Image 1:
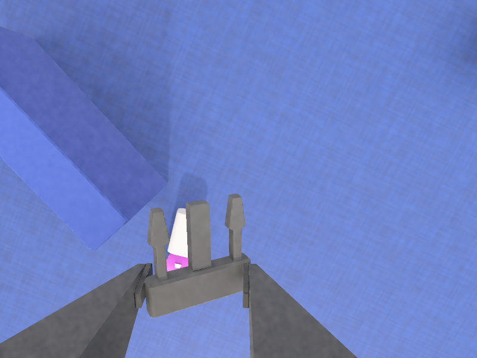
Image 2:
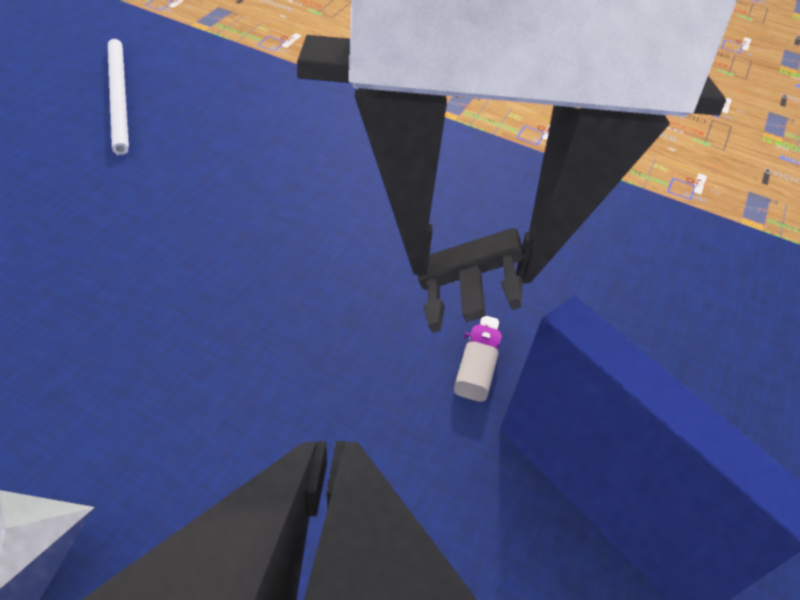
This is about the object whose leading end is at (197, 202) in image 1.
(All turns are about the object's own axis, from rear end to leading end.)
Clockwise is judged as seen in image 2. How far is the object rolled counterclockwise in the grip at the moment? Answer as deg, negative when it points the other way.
+27.6
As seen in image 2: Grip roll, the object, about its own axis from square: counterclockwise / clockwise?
Counterclockwise
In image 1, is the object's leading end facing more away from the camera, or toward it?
Toward
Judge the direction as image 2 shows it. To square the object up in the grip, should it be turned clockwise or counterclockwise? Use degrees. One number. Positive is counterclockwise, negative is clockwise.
-27.6
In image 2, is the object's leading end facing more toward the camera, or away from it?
Toward
